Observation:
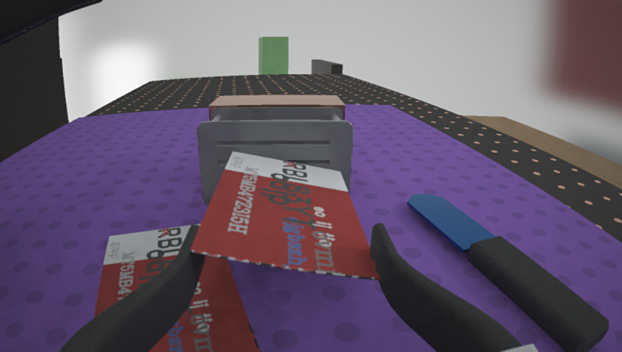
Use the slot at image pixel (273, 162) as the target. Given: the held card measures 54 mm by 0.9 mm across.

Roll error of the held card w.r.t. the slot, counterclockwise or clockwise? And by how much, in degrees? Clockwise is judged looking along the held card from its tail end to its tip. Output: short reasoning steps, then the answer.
Across its tip, its midline runs from (235, 152) to (337, 171)
Matched to the slot, that would run from (235, 162) to (338, 161)
So it's rolled about 12° clockwise
Final answer: clockwise, 12°

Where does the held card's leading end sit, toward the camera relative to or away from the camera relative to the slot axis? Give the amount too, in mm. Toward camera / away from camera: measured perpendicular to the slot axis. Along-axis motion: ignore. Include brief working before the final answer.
Tip at (286, 162), slot at (273, 162)
Gap along the axis ≈ 0.6 mm
Pushed straight in, it lands at (286, 161)
Its miss has a component of 1.5 px toward the camera
Scale that way ≈ 1.92 px/mm
Offset = 1.5 / 1.92 = 0.8 mm
Final answer: toward, 0.8 mm

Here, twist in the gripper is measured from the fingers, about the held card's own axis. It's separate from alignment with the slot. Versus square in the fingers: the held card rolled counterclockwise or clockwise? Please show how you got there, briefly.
Across its tip, its midline runs from (235, 152) to (337, 171)
Square in the fingers, that would run from (235, 162) to (338, 161)
So it's rolled about 12° clockwise
Final answer: clockwise

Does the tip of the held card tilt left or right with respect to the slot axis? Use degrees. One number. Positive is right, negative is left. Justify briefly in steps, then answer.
Tip at (286, 162)
50 mm back along its center line: (287, 208)
If it were straight, that would be at (287, 208)
The difference has a component of 0.0 px right
At about 2.78 px/mm, that's 0.0 / 2.78 = 0.0 mm
Its tail end leans asin(0.0 / 50) = 0° that way
Final answer: 0
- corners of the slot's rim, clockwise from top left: (219, 161), (327, 160), (327, 164), (220, 164)
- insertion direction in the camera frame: [-0.07, -0.37, 0.93]
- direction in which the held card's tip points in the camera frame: [-0.07, -0.37, 0.93]
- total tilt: 0°
